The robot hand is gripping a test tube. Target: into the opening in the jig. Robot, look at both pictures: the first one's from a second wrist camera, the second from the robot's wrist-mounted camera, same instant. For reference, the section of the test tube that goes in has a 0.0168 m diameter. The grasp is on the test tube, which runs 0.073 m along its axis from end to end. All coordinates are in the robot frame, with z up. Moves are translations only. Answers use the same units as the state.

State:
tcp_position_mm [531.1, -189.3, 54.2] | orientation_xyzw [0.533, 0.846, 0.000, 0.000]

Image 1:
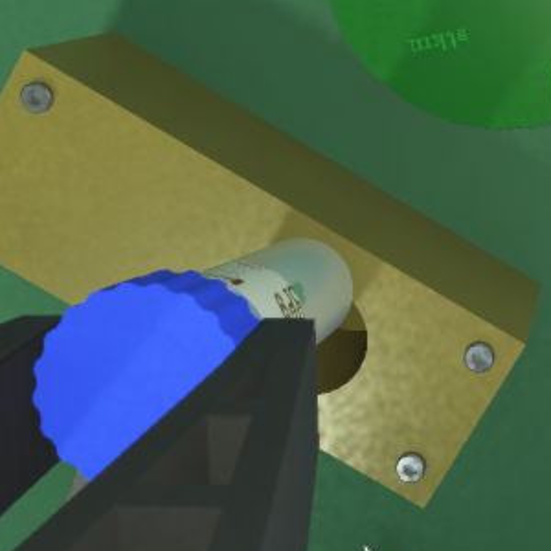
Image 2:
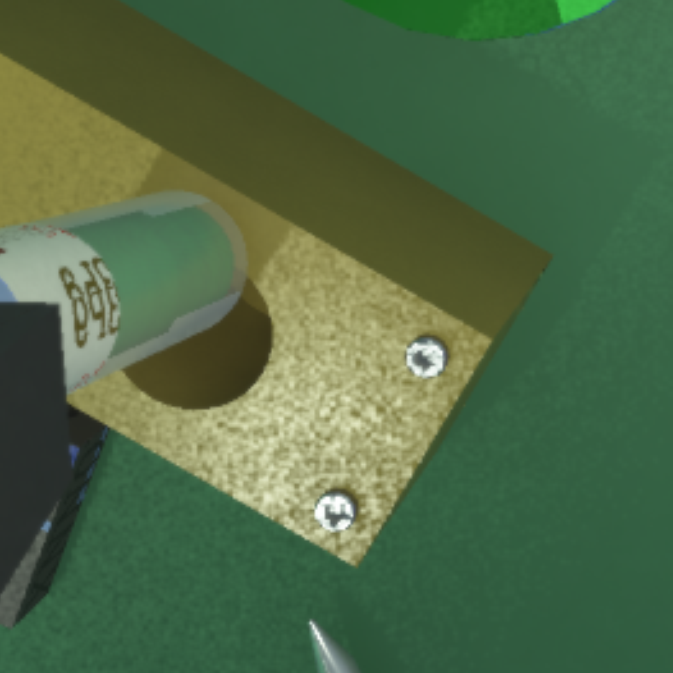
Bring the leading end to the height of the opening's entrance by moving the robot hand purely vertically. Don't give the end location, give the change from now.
[0.0, 0.0, -1.4]
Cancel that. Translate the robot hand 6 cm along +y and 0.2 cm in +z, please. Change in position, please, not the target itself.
[0.0, 60.0, 2.0]
